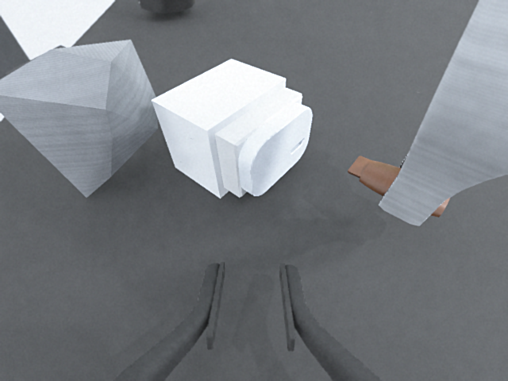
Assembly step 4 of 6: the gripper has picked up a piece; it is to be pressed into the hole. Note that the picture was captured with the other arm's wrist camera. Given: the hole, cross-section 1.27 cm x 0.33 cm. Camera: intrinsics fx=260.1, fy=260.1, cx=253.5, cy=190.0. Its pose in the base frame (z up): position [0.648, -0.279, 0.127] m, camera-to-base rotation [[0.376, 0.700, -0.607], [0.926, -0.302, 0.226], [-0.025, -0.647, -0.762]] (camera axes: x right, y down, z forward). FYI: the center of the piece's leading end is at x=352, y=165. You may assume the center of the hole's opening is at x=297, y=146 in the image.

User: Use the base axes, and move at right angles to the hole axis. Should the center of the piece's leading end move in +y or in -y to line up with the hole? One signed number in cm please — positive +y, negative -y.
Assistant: 0.03

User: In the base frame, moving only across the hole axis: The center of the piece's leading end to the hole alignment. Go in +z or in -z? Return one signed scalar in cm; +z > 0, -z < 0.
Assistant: -0.51

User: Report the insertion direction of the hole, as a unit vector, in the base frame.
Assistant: [-0.88, -0.47, 0.00]

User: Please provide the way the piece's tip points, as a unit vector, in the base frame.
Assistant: [-0.87, -0.49, -0.02]

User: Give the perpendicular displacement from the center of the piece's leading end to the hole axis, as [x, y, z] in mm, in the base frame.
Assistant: [-0.2, 0.3, -5.1]

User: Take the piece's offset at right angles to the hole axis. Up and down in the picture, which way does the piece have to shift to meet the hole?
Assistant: Down

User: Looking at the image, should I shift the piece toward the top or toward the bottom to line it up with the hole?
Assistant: Shift it toward the bottom of the image.

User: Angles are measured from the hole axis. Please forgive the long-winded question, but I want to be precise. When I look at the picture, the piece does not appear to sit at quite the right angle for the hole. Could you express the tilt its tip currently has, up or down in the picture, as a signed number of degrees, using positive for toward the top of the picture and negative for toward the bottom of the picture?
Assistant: -1.7°

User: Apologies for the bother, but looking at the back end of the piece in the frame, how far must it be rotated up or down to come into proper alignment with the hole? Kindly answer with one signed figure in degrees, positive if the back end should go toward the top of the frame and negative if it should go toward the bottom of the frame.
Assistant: -1.7°
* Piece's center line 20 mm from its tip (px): x=398, y=184
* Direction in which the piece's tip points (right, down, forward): [-0.78, -0.45, 0.44]
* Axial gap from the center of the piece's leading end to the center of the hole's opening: 2.96 cm
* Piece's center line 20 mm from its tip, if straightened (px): x=397, y=186
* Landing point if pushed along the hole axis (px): x=297, y=139
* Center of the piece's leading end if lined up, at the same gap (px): x=350, y=172
